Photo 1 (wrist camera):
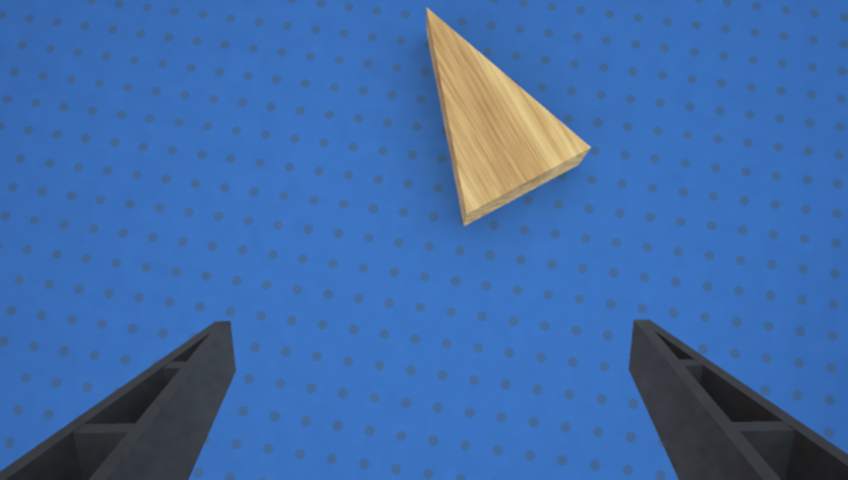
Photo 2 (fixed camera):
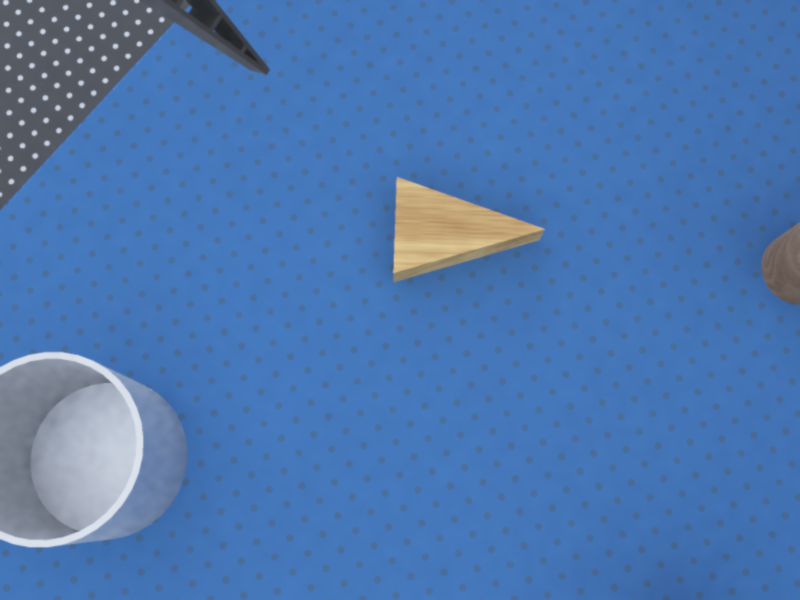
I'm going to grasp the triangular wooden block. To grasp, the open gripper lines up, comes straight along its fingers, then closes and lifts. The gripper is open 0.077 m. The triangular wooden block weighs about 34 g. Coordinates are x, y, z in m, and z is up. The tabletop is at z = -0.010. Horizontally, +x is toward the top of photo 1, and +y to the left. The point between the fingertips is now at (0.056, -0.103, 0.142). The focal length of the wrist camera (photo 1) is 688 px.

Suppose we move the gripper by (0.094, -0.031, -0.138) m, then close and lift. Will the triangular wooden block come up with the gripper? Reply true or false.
true
